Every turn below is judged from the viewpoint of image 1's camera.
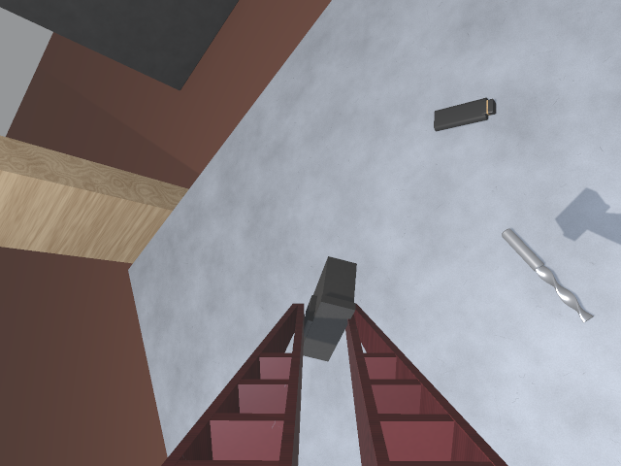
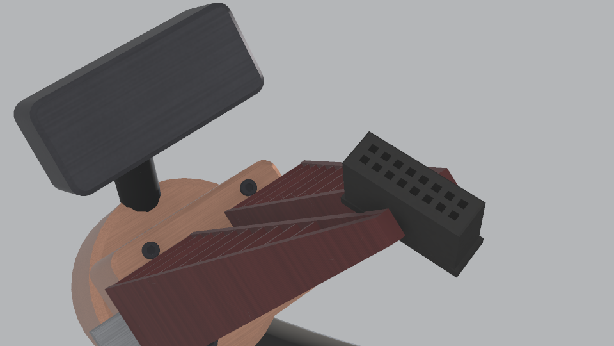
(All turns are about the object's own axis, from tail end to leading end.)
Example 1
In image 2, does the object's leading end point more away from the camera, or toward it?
Toward

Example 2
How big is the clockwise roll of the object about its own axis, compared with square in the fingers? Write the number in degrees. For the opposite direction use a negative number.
13
